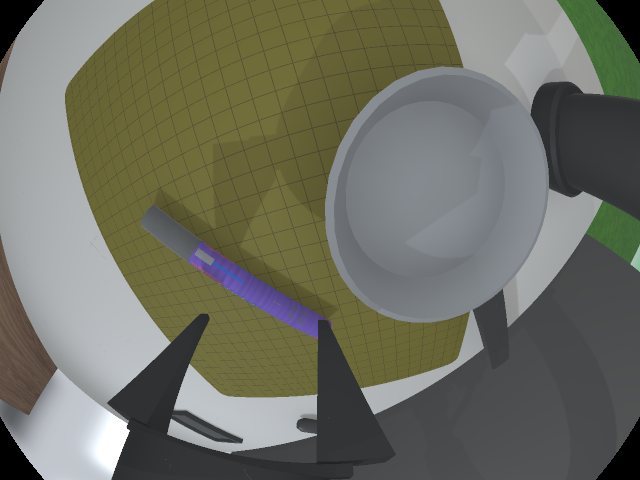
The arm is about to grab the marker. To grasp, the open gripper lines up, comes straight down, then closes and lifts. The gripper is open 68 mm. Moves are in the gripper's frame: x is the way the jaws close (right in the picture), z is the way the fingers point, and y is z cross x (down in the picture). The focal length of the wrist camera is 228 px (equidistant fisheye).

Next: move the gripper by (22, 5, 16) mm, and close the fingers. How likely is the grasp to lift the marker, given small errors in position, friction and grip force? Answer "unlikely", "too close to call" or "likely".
too close to call
